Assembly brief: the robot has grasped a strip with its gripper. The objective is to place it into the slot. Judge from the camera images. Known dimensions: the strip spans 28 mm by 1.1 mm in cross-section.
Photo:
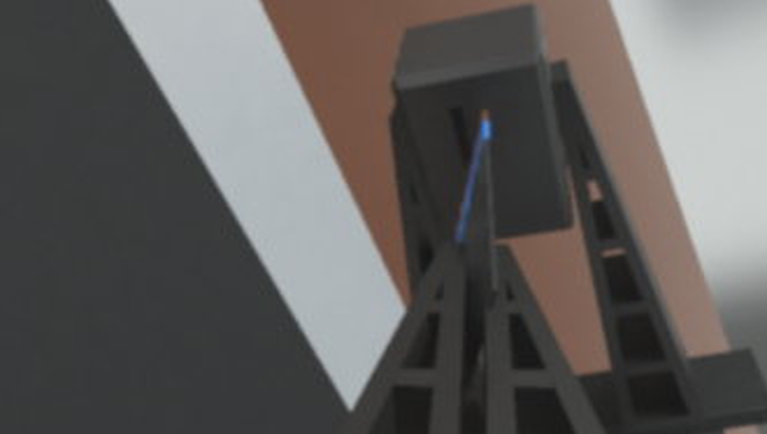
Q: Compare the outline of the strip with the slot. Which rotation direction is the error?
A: Clockwise
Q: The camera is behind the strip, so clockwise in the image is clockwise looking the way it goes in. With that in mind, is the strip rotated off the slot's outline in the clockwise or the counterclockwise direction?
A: It's rotated off in the clockwise direction.
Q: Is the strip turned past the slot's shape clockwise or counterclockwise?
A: clockwise
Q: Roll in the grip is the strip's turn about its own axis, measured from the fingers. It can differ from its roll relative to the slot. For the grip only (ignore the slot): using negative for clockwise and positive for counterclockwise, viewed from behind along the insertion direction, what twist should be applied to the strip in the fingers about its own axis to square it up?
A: 10.2°
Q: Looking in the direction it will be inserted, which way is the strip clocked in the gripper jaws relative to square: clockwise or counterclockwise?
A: Clockwise
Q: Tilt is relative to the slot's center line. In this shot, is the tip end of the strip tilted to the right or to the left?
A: It's tilted to the left.
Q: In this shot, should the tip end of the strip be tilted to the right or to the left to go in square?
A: It should be tilted to the right.
